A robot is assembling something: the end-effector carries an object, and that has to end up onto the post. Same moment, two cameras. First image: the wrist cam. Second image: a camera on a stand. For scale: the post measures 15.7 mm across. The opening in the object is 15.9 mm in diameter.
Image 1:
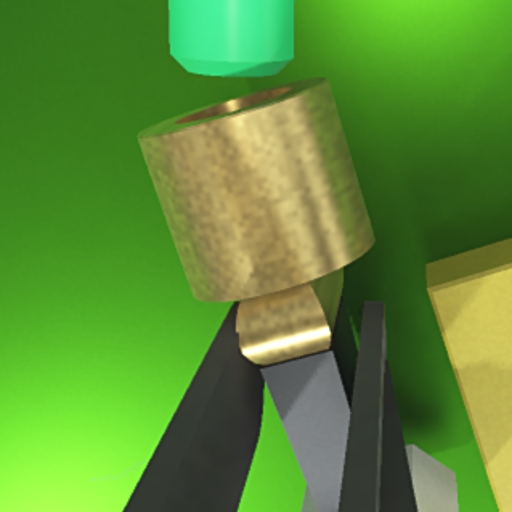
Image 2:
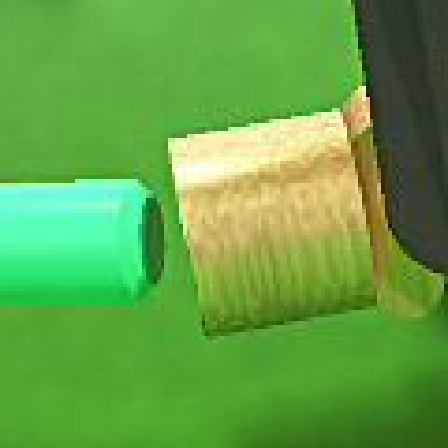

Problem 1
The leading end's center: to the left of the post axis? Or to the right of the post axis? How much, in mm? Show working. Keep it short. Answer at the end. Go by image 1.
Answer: Leading end at x=232, y=105, post at x=232, y=71
Gap along the axis ≈ 4.4 mm
Pushed straight on, it lands at x=232, y=71
Its miss has a component of 0.1 px right
Scale that way ≈ 7.85 px/mm
Offset = 0.1 / 7.85 = 0.0 mm
Answer: 0.0 mm
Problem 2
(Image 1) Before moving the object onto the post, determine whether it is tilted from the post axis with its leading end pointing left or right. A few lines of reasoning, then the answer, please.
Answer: Leading end at x=232, y=105
50 mm back along its center line: x=341, y=444
If it were straight, that would be at x=234, y=453
The difference has a component of 106.1 px right
At about 6.93 px/mm, that's 106.1 / 6.93 = 15.3 mm
Its rear end leans asin(15.3 / 50) = 18° that way, so its leading end points left
Answer: left
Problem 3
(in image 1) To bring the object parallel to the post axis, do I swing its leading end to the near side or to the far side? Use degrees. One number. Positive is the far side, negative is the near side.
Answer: -3
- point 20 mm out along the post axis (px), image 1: x=233, y=222
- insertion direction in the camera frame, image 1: [0.05, -0.94, -0.33]
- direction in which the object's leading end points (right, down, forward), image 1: [-0.27, -0.91, -0.31]
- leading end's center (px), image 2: x=185, y=240
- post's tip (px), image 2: x=152, y=240
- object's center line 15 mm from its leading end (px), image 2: x=301, y=218
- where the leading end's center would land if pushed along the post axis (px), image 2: x=152, y=241
